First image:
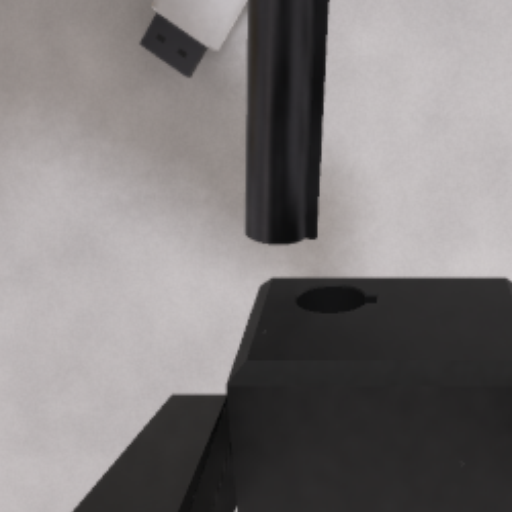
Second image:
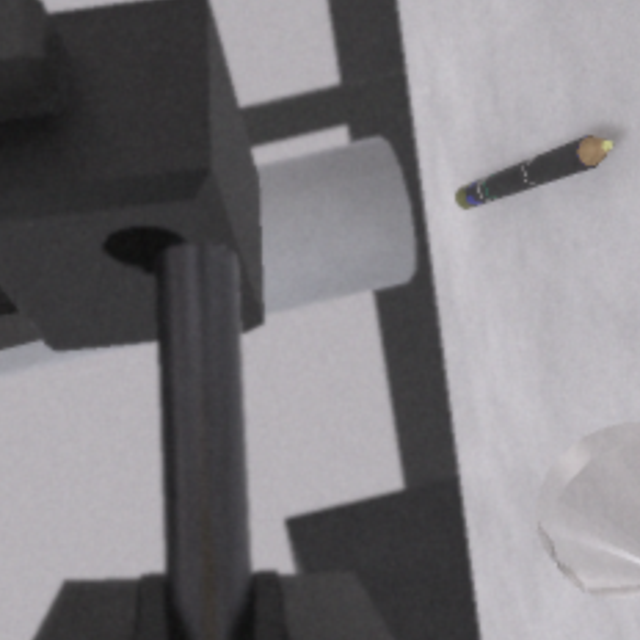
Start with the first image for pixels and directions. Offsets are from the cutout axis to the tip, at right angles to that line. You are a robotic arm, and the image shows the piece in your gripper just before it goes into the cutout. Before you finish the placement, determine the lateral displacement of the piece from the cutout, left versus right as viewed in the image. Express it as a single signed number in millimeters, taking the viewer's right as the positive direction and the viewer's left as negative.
-6.7 mm

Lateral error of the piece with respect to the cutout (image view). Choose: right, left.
Left

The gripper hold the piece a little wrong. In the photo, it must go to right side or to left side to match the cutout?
Right side

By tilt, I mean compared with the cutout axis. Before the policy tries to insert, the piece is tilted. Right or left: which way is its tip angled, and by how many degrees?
Left, 5 degrees

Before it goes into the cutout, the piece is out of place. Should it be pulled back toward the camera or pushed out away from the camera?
Pulled back
